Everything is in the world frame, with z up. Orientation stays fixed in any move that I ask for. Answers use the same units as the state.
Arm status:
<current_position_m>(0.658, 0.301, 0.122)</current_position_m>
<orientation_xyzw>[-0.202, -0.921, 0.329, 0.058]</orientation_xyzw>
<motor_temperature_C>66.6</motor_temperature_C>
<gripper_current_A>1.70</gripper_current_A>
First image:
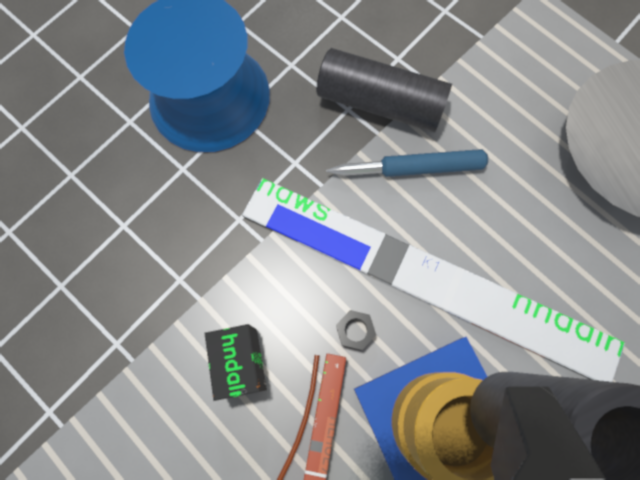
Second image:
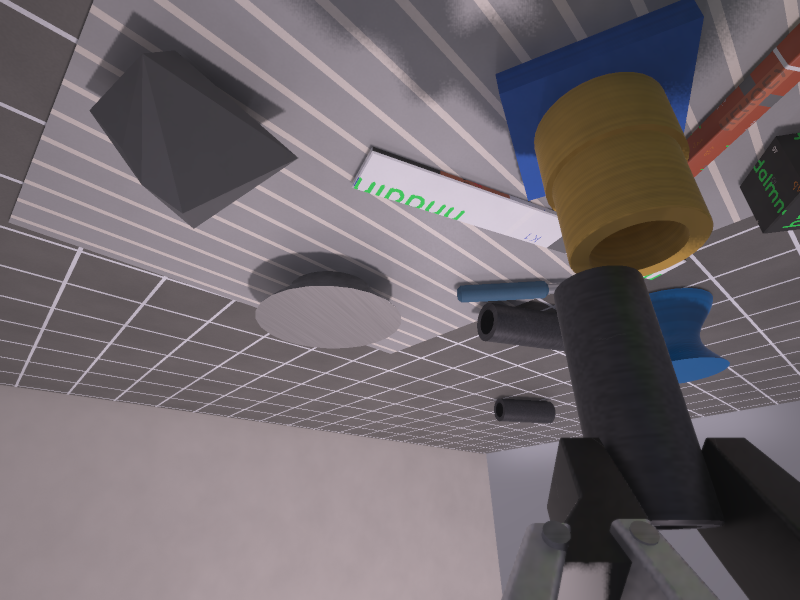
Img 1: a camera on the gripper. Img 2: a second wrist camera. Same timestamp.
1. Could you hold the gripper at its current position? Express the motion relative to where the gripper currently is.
(0.000, 0.000, 0.000)
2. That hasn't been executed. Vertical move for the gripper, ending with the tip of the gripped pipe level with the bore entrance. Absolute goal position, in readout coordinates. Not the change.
(0.658, 0.301, 0.114)
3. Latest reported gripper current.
1.70 A
